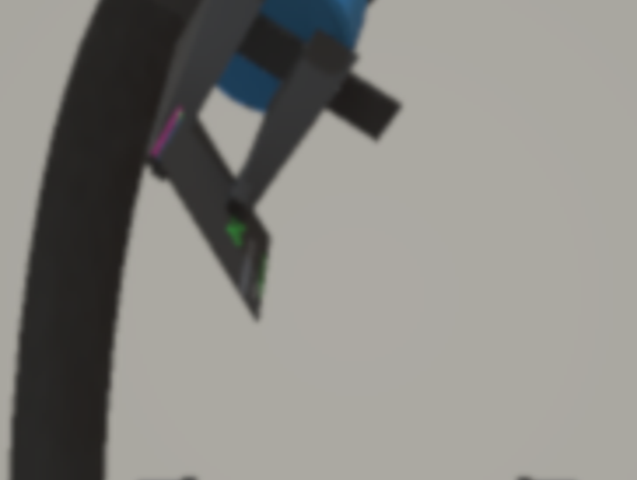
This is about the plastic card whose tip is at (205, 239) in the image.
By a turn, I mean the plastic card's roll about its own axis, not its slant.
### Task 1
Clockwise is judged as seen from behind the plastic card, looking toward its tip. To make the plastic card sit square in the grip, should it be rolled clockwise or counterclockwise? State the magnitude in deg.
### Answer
Clockwise, 27.8°
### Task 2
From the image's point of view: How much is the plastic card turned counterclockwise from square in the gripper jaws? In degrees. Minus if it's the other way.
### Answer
-27.8
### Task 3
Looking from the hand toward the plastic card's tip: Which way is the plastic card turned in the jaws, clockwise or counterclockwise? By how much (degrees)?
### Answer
Counterclockwise, 27.8°
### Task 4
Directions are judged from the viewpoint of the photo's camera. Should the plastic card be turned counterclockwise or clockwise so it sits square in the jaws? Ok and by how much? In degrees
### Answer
Counterclockwise, 27.8°
